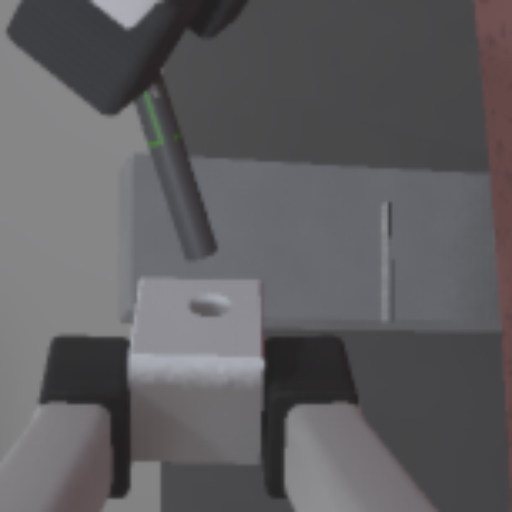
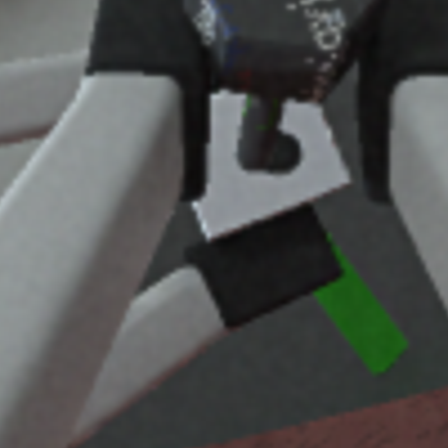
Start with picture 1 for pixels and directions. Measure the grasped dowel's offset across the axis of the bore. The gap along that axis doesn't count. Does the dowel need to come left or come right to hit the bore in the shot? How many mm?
Right, 1.1 mm
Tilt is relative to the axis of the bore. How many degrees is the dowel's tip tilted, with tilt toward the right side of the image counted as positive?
17.6°
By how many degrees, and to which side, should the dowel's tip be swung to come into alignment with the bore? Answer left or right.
17.6 degrees, left
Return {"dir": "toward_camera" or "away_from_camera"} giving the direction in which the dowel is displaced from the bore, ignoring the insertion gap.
{"dir": "toward_camera"}
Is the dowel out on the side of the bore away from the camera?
No
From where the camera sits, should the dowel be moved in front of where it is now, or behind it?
behind
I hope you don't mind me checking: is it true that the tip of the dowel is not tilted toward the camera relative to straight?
No
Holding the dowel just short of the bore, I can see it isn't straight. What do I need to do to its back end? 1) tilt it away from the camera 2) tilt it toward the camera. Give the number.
2
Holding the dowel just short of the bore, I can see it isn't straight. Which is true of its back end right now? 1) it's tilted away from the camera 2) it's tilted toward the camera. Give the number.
1
